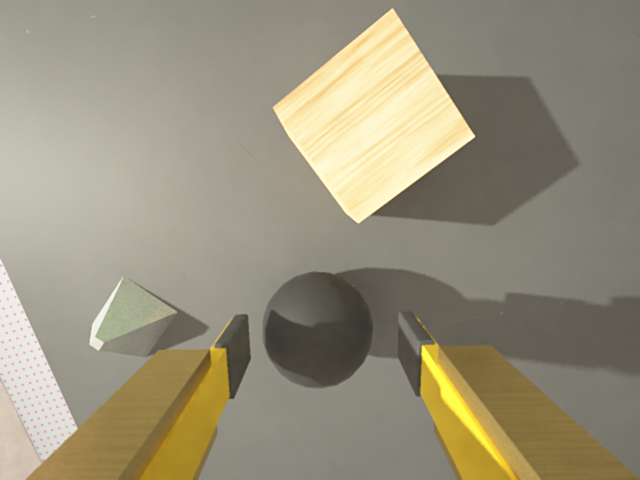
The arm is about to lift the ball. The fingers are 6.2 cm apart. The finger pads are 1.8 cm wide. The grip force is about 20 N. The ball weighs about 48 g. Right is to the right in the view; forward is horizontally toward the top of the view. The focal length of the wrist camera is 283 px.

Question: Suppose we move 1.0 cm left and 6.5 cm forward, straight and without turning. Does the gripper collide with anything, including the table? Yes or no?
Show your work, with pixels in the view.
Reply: Path of the gripper's tip: (323, 335) to (297, 177)
Height above the table: 4.6 cm to 4.6 cm
After 4.8 cm, a finger hits the cube at (387, 197).
Answer: Yes
